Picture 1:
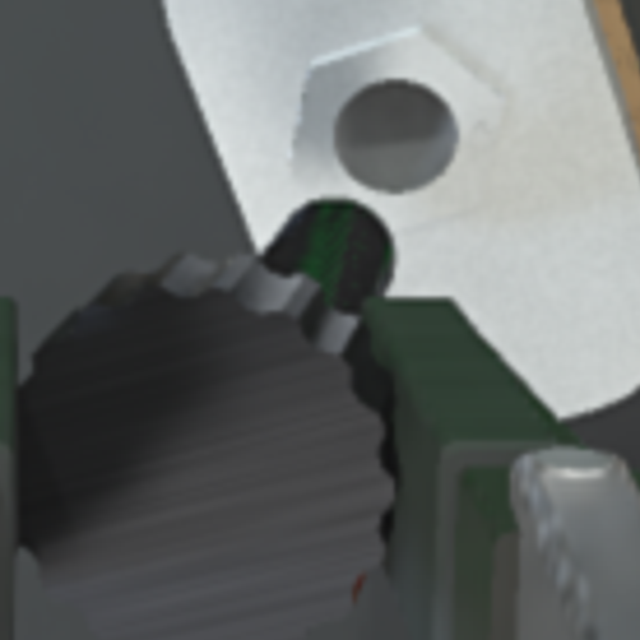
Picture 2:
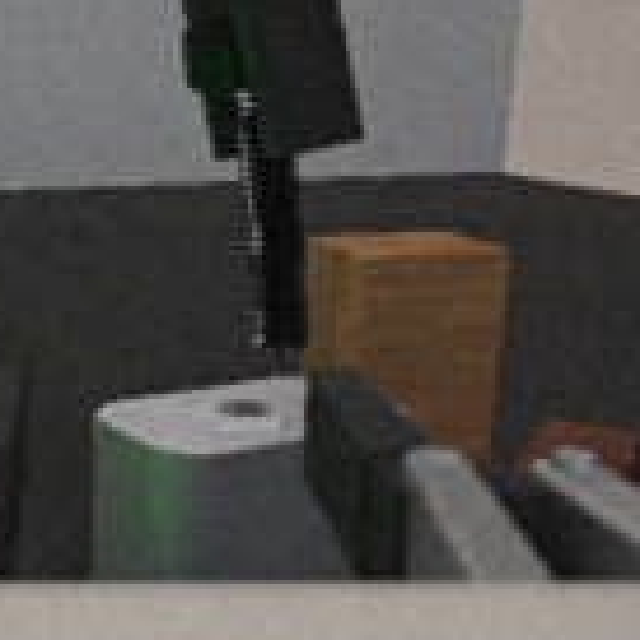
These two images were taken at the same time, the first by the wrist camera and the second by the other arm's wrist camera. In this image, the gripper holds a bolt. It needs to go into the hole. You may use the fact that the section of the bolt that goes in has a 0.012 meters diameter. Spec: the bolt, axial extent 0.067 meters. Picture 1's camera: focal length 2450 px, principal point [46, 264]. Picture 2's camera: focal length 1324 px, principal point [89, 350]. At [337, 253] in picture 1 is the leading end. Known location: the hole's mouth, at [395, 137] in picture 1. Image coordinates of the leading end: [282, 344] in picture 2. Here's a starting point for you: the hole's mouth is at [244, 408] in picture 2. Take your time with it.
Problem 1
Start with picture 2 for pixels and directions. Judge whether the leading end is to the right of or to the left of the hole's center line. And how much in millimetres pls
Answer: 7.2 mm right

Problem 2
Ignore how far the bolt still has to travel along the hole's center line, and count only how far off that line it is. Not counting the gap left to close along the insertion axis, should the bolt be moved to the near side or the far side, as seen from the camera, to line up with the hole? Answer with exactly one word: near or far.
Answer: far

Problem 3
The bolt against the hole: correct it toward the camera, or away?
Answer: away

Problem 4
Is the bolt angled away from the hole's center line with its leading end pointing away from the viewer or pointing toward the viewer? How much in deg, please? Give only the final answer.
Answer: 12 deg away

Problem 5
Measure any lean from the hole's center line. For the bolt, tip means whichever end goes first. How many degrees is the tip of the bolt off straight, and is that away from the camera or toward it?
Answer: 12°, away from the camera

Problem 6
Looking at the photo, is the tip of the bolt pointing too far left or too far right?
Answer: It's pointing too far right.

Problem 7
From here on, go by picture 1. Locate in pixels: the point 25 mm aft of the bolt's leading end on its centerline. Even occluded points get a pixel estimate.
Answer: [293, 322]

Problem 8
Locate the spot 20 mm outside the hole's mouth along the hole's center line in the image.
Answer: [398, 219]

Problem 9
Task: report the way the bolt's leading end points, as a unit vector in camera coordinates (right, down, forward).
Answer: [0.27, -0.24, 0.93]

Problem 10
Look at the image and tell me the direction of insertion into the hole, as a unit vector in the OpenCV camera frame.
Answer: [0.12, -0.43, 0.90]

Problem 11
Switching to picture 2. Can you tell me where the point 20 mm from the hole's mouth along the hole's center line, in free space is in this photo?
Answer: [249, 319]

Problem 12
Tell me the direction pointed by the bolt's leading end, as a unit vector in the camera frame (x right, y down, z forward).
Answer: [0.13, 0.90, 0.42]

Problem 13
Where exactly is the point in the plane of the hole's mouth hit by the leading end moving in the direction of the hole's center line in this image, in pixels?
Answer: [277, 415]

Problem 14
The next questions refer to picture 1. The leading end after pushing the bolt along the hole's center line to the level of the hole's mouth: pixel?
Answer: [338, 188]
